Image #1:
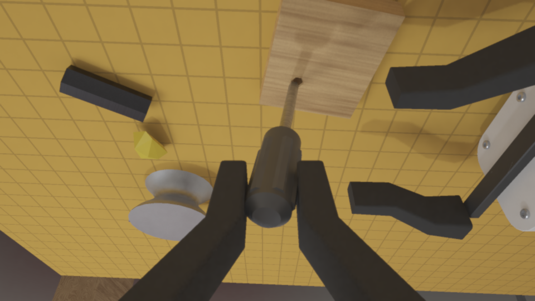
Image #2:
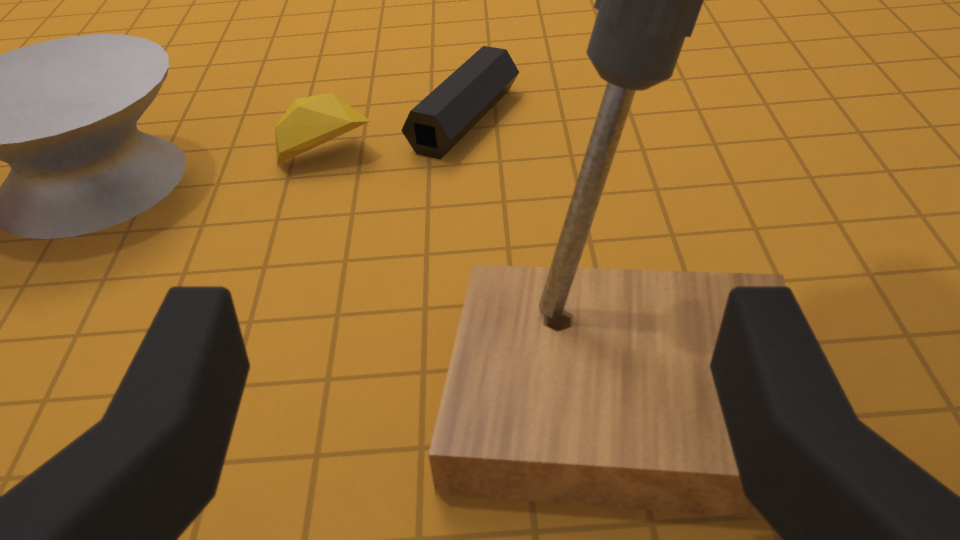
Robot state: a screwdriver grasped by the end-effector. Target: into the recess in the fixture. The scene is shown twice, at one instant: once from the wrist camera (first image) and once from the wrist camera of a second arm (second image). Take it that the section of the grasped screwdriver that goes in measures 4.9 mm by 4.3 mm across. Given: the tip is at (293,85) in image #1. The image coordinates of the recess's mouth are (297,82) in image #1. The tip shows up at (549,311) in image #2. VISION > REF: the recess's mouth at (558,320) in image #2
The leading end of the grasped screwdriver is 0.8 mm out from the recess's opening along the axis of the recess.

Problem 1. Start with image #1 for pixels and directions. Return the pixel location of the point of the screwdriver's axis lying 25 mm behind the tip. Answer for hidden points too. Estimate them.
(288,109)

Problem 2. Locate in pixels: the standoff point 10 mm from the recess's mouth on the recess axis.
(297,96)

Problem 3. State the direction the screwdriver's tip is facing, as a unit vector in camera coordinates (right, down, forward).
[0.14, -0.58, 0.80]

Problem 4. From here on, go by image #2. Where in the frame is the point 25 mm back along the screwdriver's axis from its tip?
(585,199)

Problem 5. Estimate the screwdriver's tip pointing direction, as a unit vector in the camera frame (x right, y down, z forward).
[-0.21, 0.83, 0.52]

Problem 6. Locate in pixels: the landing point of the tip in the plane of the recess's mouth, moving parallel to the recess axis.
(549,314)

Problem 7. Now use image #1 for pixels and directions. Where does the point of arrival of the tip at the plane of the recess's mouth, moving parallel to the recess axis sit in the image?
(293,84)

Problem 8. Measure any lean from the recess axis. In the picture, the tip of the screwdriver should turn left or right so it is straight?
left

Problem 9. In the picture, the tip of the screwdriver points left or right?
right

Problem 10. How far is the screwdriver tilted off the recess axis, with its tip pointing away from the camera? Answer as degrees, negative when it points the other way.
17

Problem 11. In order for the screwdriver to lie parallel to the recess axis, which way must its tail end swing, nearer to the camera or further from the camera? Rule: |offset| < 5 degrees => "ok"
further

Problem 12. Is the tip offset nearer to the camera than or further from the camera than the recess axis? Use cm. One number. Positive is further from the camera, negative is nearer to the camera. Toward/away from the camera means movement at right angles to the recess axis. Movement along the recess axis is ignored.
0.1

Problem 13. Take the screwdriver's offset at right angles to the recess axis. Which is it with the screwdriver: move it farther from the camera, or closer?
Move it closer to the camera, 1 mm.

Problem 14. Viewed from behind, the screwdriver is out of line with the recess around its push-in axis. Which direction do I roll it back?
Clockwise

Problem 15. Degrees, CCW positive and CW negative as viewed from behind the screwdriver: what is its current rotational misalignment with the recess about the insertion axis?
11°

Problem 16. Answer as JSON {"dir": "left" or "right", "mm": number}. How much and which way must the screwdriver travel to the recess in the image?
{"dir": "right", "mm": 2}

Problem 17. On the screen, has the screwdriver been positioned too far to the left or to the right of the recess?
It has been positioned too far to the left.
